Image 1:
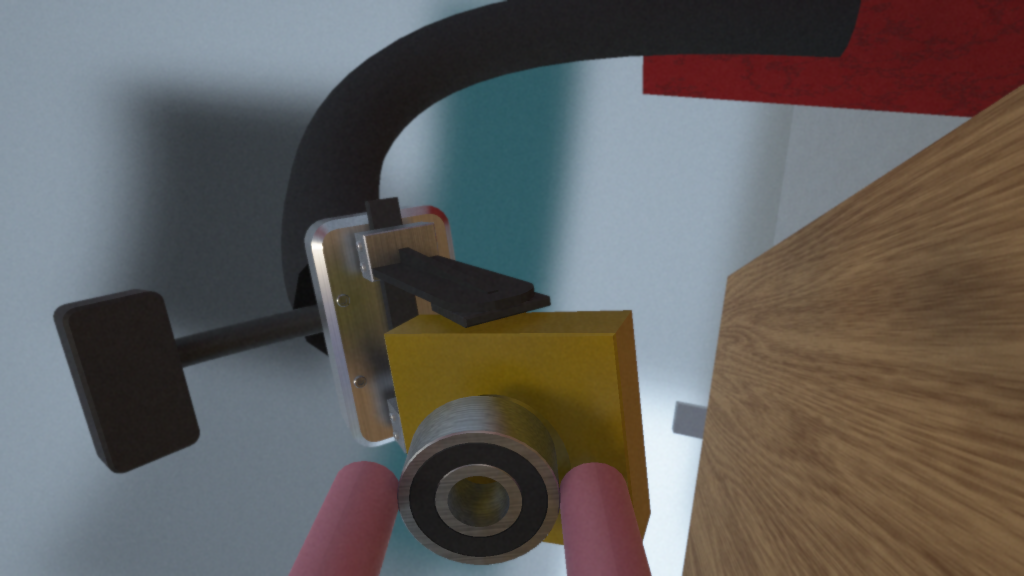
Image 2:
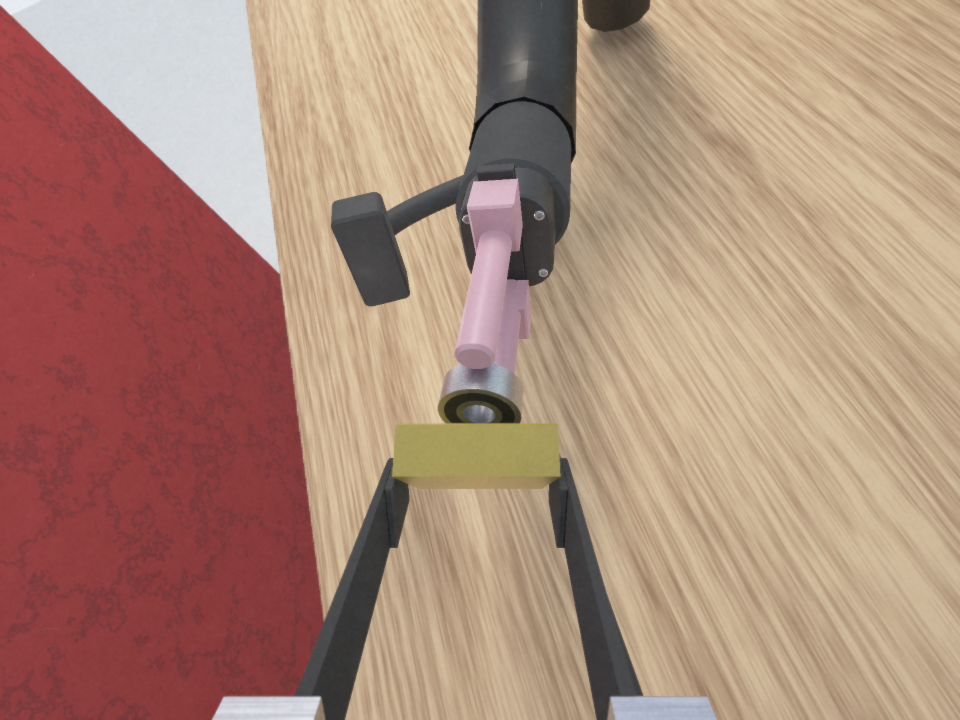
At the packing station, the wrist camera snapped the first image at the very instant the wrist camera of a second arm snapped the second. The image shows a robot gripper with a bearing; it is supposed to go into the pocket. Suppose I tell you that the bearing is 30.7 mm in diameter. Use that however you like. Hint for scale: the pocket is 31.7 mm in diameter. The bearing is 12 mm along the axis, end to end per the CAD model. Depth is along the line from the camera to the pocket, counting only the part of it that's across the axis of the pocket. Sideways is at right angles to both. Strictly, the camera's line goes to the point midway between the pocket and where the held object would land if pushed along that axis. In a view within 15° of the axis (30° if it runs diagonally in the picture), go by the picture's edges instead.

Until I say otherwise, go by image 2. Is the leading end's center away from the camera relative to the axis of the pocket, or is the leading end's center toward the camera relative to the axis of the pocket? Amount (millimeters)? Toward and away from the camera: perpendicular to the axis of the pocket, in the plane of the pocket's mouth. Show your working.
Image 2: leading end at (479, 414), pocket at (491, 437)
Image 1: leading end at (482, 460), pocket at (503, 460)
Let g be the gap along the axis, d the offset away from image 2's camera, and s the offset to the right in image 2
s ≈ -4.6 mm
In image 2 it looks 8.3 mm out along the axis: 0.99 g - 0.17 d = 8.3
In image 1 it looks -3.3 mm across the axis (right is positive): 0.75 d + 0.66 s = -3.3
Solving: g = 8.3 mm, d = -0.4 mm
Answer: Toward, 0.4 mm
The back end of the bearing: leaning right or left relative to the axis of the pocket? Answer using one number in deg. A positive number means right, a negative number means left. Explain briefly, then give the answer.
Leading end at (479, 414)
10 mm back along its center line: (482, 392)
If it were straight, that would be at (479, 387)
The difference has a component of 3.2 px right
At about 2.67 px/mm, that's 3.2 / 2.67 = 1.2 mm
Its back end leans asin(1.2 / 10) = 7° that way, so its leading end points left
Answer: 7
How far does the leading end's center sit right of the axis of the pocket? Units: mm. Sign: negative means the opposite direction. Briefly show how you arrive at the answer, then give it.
Leading end at (479, 414), pocket at (491, 437)
Gap along the axis ≈ 8.3 mm
Pushed straight in, it lands at (479, 437)
Its miss has a component of 13.0 px left
Scale that way ≈ 2.79 px/mm
Offset = 13.0 / 2.79 = 4.7 mm
Answer: -4.7
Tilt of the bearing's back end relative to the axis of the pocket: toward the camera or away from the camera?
Away
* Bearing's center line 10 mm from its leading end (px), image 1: (479, 493)
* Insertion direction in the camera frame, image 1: [0.39, -0.25, 0.89]
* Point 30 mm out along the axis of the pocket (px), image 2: (491, 358)
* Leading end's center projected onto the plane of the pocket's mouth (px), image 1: (499, 441)
